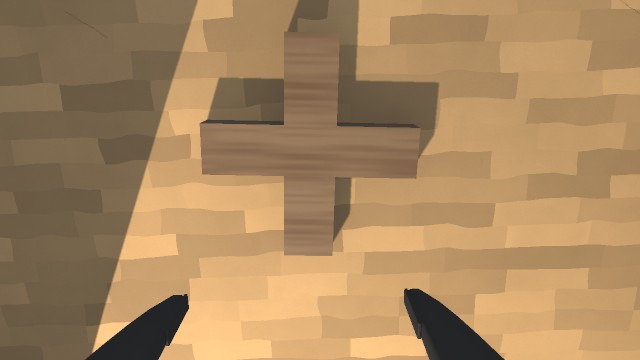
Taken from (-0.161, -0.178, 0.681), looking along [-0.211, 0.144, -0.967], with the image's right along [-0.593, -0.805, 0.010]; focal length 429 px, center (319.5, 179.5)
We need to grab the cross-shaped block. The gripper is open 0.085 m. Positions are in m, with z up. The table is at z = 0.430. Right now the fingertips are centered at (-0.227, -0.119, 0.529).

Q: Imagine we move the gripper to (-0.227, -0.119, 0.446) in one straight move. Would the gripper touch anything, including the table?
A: No

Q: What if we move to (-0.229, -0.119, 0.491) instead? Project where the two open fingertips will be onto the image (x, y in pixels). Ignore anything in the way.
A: (213, 262) and (390, 257)

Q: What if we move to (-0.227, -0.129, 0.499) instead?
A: (224, 254) and (409, 249)
